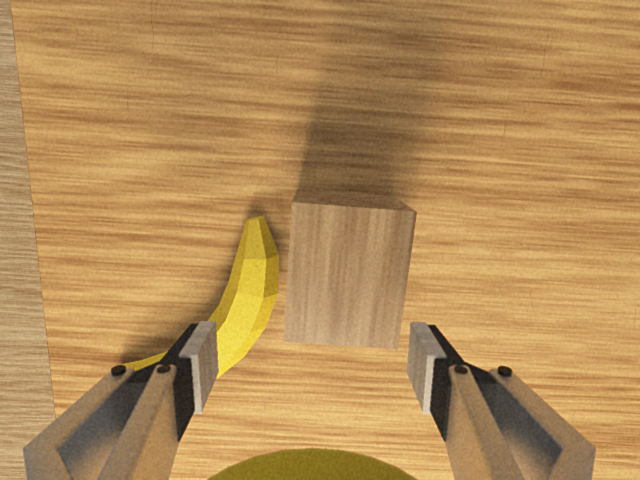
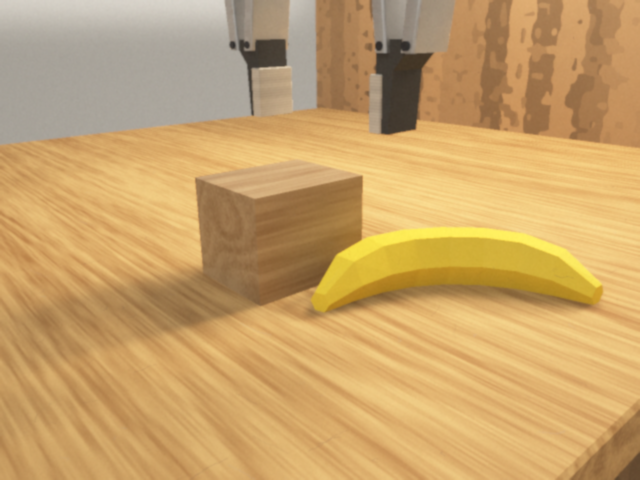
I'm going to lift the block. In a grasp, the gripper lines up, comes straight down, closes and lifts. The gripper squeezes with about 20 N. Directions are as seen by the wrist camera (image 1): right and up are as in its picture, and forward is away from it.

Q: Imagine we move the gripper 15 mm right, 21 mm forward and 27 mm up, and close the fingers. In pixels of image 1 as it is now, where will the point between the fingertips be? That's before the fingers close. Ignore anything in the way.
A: (343, 281)

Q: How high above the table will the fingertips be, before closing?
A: 63 mm

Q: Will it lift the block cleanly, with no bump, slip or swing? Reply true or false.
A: false

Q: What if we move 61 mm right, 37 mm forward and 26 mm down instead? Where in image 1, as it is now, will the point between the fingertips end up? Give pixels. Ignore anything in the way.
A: (427, 376)

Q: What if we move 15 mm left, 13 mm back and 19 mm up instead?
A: (276, 309)

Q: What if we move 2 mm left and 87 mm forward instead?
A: (313, 311)

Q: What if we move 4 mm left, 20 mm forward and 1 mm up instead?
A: (305, 333)

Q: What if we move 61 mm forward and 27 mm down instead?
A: (315, 363)

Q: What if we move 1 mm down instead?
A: (313, 350)

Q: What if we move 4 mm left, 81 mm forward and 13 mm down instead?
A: (309, 333)

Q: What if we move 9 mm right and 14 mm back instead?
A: (335, 357)
